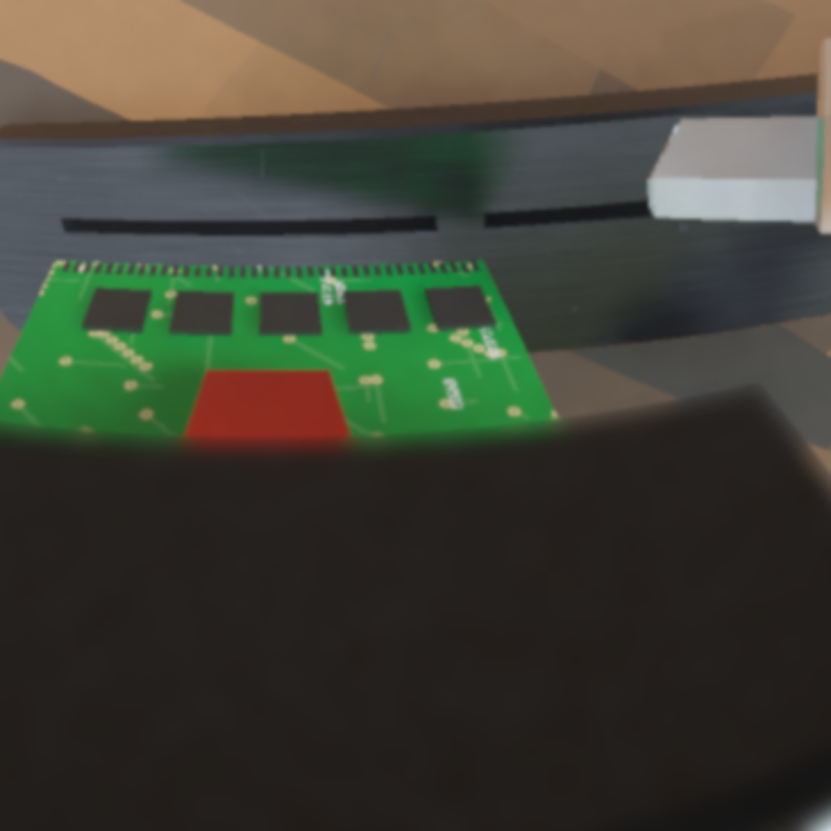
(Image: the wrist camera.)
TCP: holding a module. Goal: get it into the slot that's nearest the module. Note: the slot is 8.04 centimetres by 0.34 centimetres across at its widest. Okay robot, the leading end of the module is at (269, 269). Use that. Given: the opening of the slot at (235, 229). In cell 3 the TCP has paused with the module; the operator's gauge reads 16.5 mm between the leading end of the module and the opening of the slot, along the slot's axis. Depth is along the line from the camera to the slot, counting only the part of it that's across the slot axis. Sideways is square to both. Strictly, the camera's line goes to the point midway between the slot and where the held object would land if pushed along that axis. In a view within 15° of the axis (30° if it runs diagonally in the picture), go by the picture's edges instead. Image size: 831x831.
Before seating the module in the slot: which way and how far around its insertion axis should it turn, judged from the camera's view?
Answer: counterclockwise 7.4°
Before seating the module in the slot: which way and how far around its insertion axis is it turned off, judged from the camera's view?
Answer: clockwise 7.4°
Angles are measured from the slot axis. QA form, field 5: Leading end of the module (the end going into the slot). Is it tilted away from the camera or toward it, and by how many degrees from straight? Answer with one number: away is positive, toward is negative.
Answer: 5.6°
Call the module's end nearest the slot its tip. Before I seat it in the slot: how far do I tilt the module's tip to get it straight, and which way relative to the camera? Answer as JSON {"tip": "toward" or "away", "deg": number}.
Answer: {"tip": "toward", "deg": 5.6}
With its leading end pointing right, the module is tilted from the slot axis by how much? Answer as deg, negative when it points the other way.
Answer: -10.9
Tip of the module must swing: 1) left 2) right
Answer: 2
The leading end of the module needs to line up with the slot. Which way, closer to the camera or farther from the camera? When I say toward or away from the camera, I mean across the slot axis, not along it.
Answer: Farther
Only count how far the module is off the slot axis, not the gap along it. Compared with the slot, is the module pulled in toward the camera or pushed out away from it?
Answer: Pulled in
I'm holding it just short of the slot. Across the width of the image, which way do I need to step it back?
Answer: To the left.
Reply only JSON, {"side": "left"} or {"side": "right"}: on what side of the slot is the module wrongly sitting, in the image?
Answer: {"side": "right"}
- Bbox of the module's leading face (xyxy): [64, 260, 473, 267]
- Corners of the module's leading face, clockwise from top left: (64, 260), (473, 260), (472, 267), (65, 267)
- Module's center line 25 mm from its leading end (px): (269, 354)
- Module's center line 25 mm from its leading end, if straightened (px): (235, 355)
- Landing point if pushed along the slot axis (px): (286, 225)
